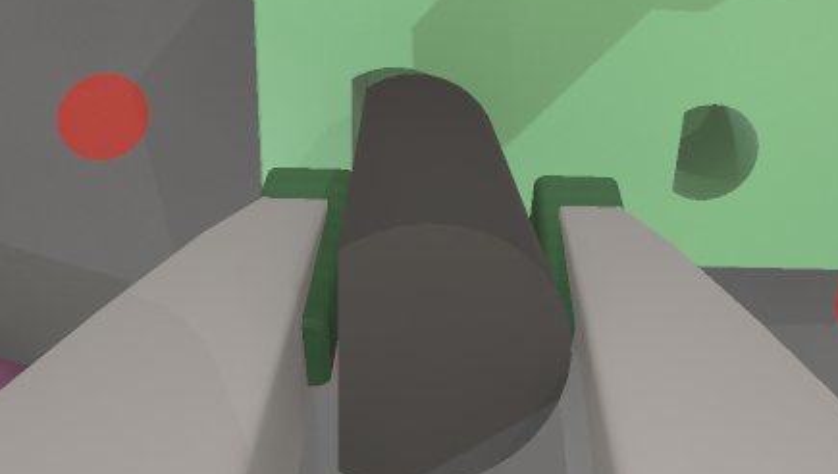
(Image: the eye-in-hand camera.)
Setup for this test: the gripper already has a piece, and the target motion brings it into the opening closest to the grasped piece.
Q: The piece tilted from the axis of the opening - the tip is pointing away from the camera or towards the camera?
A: Away
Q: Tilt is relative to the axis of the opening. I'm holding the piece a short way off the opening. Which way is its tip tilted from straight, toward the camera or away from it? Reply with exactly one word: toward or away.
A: away
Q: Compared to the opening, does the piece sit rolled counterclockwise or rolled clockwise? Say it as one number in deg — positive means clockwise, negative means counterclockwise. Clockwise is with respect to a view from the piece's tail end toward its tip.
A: 0
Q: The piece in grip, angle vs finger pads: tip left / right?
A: Left
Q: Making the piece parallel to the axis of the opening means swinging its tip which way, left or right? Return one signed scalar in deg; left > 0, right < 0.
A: -3
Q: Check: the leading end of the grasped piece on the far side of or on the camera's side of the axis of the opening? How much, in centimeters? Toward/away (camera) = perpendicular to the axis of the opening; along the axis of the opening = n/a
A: 0.23 cm to the camera's side
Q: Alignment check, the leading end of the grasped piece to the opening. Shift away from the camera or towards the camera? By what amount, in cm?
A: 0.23 cm away
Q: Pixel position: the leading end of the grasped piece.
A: x=414, y=155
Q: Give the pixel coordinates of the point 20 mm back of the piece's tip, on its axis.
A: x=417, y=219
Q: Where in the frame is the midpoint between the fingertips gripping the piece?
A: x=445, y=200
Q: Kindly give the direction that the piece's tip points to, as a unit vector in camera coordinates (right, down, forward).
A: [-0.15, -0.25, 0.95]
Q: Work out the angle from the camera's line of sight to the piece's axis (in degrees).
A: 19
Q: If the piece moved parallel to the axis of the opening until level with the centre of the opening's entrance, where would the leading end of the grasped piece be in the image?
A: x=418, y=129
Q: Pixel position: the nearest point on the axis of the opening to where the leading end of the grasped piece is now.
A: x=391, y=168
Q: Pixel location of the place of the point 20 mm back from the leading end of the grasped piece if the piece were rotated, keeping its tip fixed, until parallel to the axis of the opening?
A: x=403, y=235
